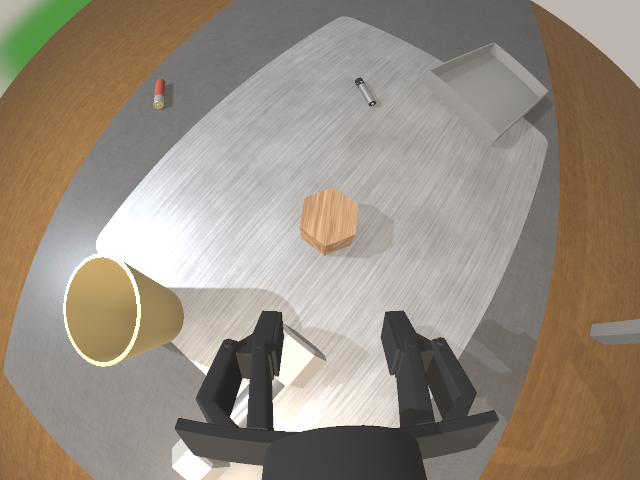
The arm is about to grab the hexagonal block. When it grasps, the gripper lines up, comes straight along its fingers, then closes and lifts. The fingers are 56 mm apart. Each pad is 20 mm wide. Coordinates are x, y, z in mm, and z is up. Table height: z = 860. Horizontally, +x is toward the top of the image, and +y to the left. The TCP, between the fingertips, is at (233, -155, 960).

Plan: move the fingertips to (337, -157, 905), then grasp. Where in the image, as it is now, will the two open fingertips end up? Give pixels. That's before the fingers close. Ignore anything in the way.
(297, 193) and (364, 194)

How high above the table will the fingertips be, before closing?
45 mm

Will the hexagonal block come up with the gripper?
No.
